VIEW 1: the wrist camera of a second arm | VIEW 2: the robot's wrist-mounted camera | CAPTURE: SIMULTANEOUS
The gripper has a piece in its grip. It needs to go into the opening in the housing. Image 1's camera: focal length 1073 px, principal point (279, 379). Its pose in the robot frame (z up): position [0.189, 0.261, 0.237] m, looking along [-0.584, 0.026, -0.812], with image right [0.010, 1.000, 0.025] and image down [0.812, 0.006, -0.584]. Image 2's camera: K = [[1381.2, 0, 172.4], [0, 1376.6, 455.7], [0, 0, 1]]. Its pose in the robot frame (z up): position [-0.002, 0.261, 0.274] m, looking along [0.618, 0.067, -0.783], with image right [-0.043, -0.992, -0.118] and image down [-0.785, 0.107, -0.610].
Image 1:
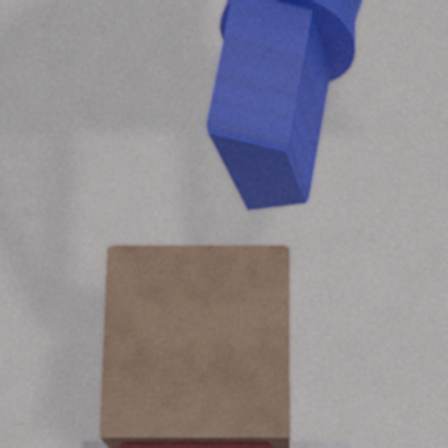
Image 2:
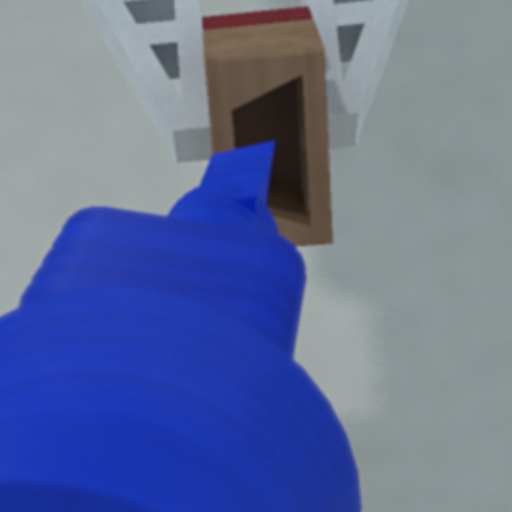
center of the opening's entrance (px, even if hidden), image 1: (208, 292)
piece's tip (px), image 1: (262, 176)
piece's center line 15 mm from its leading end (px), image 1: (289, 33)
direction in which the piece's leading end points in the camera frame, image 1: [-0.16, 0.95, -0.26]
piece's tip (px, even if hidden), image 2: (236, 201)
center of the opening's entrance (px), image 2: (271, 155)
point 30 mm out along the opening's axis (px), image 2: (287, 247)
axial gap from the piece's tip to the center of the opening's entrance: 11.5 mm
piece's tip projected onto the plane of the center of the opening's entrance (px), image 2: (233, 169)
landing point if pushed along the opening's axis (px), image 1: (262, 297)
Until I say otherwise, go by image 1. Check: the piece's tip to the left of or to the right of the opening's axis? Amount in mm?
right, 4.7 mm
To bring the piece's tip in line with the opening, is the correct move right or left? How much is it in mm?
left, 4.7 mm
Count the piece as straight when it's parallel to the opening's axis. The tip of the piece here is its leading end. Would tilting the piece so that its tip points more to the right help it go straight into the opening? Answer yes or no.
yes
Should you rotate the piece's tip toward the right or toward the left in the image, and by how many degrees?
Toward the right, 9°
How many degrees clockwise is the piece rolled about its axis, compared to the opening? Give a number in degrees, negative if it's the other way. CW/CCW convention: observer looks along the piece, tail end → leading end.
11
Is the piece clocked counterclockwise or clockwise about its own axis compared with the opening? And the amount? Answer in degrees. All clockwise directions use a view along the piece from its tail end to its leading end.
clockwise, 11°
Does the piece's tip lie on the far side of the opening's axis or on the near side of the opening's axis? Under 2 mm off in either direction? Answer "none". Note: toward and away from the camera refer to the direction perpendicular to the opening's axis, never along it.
none
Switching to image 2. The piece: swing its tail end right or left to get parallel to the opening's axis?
right
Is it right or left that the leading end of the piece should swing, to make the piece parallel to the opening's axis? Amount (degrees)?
left, 10°
